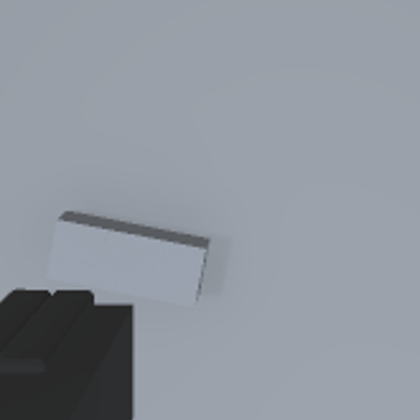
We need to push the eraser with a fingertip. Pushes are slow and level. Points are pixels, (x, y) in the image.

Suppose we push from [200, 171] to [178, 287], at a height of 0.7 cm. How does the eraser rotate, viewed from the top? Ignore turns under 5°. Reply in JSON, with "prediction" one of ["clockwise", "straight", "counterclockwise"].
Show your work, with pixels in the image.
In the image, it goes mostly down.
The center of mass is at [129, 258].
The push's line passes right of the center of mass.
Pushing down, right of the center of mass, turns it clockwise.
Answer: {"prediction": "clockwise"}
